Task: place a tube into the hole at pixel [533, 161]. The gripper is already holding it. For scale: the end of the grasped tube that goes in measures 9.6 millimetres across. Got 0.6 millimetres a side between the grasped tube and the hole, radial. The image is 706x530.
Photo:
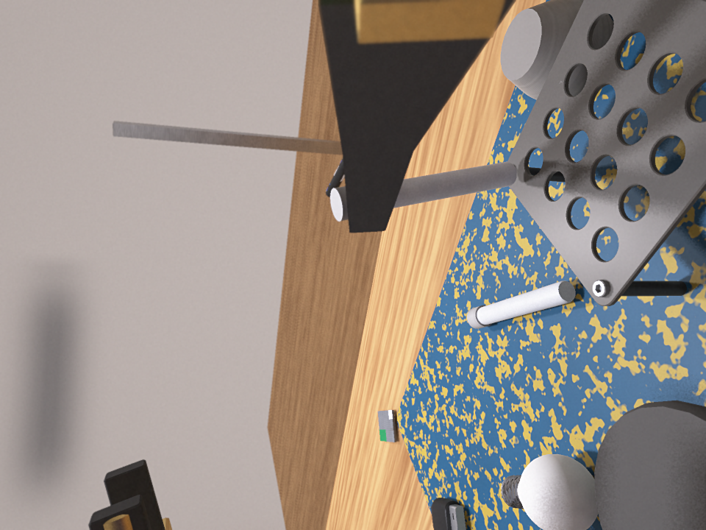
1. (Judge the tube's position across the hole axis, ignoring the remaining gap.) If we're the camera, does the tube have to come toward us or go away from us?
toward us
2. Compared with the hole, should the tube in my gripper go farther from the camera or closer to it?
It should go closer to the camera.
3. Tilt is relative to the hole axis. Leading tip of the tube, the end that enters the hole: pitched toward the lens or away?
Away
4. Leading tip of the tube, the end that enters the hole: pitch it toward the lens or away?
Toward the lens
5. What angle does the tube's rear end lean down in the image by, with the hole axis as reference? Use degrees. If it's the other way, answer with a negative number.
12
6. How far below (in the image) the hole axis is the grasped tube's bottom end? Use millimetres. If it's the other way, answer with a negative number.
5.2
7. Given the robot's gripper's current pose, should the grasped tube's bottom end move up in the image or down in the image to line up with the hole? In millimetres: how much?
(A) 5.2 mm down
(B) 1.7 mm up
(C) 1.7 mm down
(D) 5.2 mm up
D
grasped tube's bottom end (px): [509, 173]
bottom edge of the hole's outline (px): [531, 175]
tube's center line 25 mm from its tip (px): [455, 183]
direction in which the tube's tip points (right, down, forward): [0.92, -0.21, 0.34]
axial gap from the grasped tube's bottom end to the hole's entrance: 5.5 mm
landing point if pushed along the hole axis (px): [521, 174]
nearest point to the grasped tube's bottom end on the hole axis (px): [521, 160]
